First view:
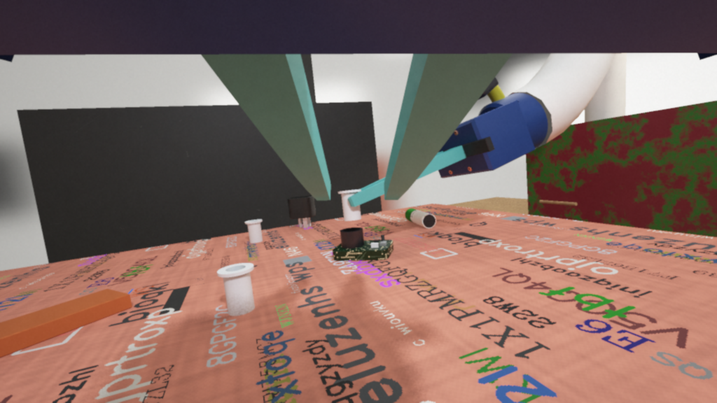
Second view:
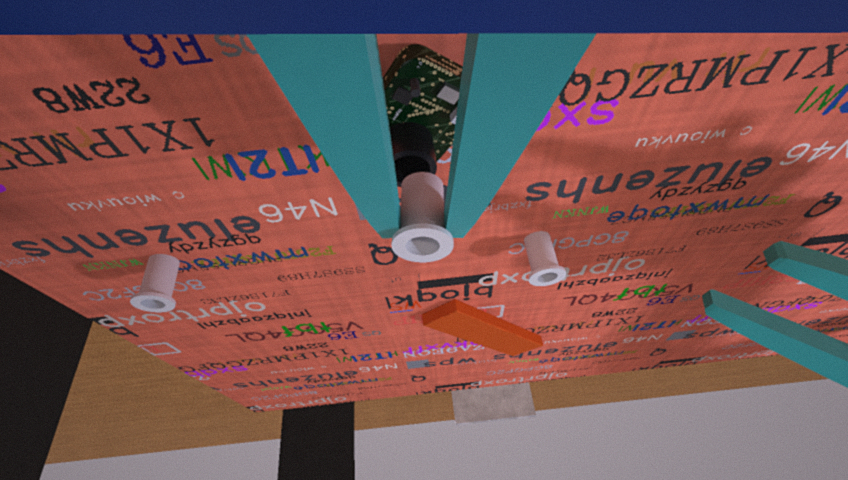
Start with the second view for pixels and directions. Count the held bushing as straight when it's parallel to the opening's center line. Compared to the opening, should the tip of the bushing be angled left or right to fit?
Left.
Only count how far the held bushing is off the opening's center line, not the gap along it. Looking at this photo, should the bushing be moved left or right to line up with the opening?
It should be moved left.
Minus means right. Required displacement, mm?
4 mm
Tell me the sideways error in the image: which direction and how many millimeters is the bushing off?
Right, 4 mm
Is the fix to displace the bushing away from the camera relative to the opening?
Yes
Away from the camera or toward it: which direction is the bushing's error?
Toward the camera.
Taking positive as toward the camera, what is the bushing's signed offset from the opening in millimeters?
+1 mm
